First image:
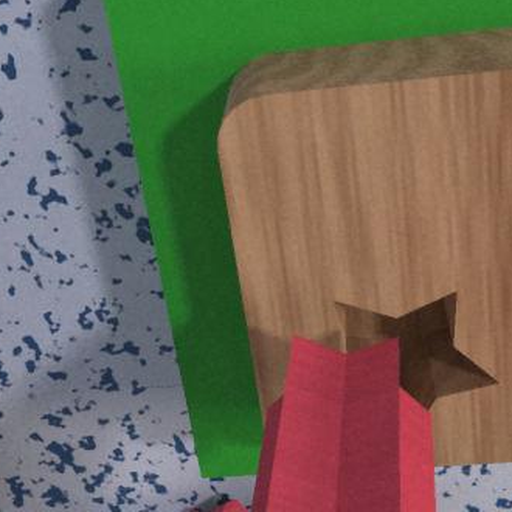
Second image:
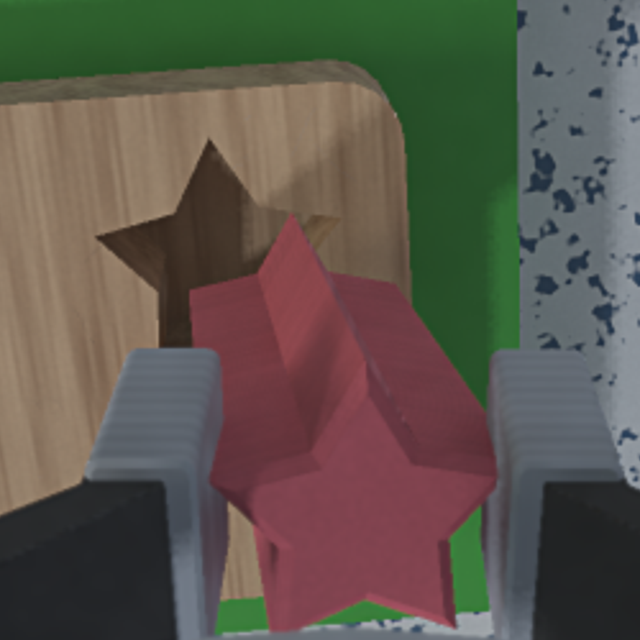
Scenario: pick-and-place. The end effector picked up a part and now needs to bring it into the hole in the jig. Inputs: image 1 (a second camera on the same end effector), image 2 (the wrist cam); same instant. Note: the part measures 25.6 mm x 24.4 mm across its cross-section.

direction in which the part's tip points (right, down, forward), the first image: [0.13, -0.46, 0.88]
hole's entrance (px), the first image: (400, 364)
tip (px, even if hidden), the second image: (292, 316)
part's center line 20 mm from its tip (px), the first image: (341, 486)
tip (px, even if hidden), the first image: (348, 385)
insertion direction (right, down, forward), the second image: [-0.07, -0.40, 0.91]
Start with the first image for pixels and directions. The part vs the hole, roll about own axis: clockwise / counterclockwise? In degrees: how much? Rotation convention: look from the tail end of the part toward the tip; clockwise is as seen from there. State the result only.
clockwise, 3.6 degrees
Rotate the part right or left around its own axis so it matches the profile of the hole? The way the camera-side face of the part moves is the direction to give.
left
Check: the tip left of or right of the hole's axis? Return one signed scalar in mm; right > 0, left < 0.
-8.7
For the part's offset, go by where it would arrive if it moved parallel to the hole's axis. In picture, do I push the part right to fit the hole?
Yes
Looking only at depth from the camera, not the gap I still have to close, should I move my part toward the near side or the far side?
Toward the far side.
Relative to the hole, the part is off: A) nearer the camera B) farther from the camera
A
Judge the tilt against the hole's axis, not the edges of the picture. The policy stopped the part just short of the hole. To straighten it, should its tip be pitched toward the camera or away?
Its tip should be pitched away from the camera.
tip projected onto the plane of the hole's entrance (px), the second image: (291, 292)
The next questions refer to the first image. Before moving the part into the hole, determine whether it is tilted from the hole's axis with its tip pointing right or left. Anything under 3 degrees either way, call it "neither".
right
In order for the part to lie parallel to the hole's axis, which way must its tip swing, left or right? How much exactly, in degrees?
left, 4.3 degrees
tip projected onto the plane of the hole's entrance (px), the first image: (346, 346)
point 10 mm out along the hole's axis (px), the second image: (220, 289)
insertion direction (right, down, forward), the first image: [0.06, -0.41, 0.91]
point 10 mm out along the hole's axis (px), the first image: (406, 404)
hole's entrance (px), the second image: (222, 266)
